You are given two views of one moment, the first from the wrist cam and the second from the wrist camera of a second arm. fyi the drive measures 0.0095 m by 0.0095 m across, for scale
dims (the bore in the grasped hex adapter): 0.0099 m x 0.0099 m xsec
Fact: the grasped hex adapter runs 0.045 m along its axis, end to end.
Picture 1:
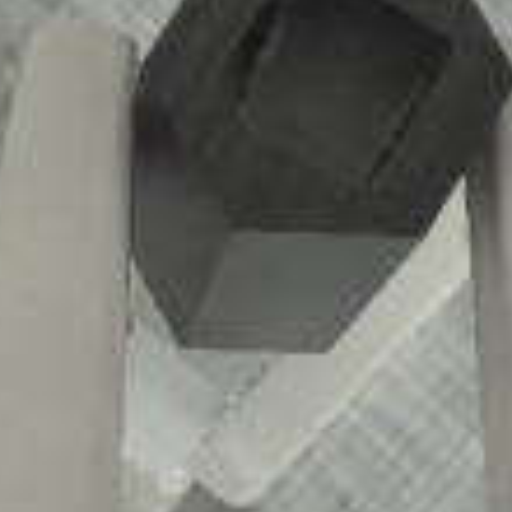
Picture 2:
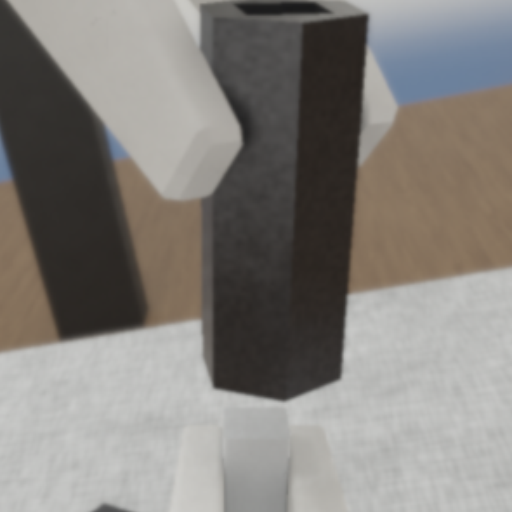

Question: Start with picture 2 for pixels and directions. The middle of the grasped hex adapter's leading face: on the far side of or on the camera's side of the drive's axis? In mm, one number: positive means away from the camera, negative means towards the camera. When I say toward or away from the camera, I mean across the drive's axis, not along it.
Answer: -4
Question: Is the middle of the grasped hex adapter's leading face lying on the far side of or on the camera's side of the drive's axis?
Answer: Camera's side
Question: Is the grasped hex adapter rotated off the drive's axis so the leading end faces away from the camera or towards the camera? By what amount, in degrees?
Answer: 0°
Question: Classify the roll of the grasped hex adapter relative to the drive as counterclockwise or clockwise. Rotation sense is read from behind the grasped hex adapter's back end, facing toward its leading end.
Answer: Counterclockwise
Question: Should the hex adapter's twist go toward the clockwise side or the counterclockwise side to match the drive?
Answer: clockwise
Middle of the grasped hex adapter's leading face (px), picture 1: [255, 226]
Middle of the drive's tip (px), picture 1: [223, 309]
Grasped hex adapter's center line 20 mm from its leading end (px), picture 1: [284, 168]
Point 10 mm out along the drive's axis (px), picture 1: [234, 287]
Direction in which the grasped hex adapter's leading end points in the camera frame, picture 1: [-0.06, 0.23, 0.97]
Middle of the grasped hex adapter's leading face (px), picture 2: [270, 368]
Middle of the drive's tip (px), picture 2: [256, 422]
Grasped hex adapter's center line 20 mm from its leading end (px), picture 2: [275, 226]
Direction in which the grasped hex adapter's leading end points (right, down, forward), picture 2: [0.00, 0.85, 0.53]
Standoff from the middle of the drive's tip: 11 mm
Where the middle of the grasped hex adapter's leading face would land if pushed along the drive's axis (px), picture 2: [267, 436]
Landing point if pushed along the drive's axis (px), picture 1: [242, 253]
